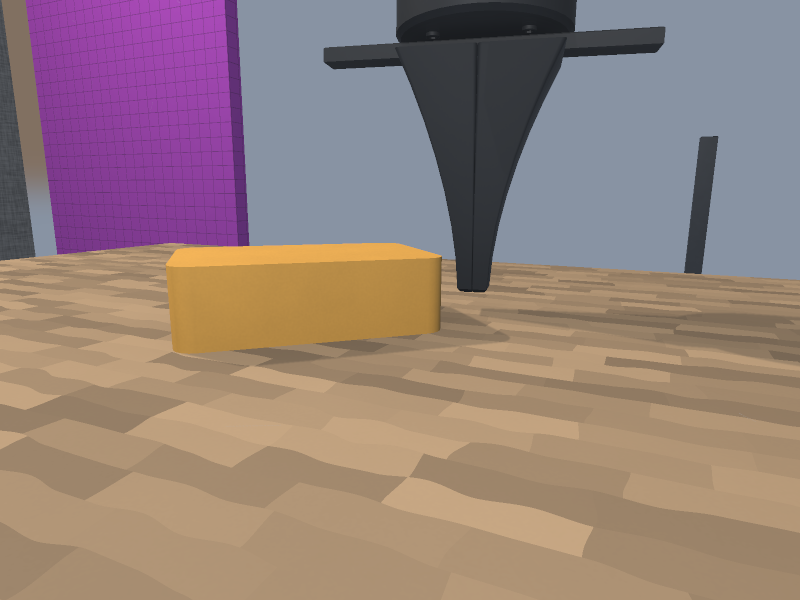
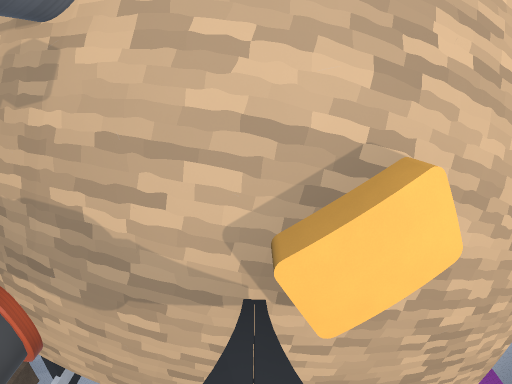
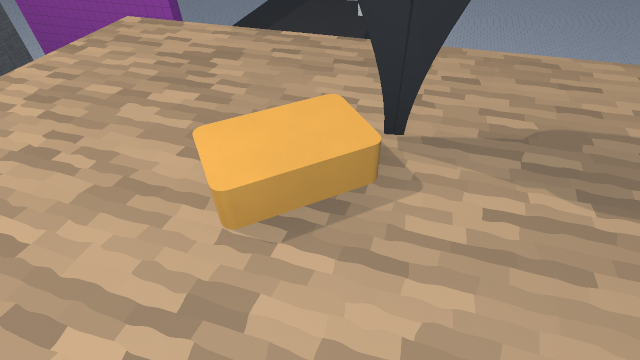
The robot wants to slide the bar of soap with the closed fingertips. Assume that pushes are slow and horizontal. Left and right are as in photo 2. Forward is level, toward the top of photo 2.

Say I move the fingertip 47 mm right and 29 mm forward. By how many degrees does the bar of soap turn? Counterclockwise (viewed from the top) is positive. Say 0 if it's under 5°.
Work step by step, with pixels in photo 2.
The push goes from [254, 307] to [347, 259].
In photo 2, it goes mostly right.
The center of mass is at [373, 250]. Projected to the push's height, it's at [369, 246].
The push's line passes through the center of mass.
Pushing right, through the center of mass, slides it with almost no turn.
Answer: 0

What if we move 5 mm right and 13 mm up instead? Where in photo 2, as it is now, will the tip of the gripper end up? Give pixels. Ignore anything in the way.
[263, 323]

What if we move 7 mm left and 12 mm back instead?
[241, 322]

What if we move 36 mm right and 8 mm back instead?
[318, 315]
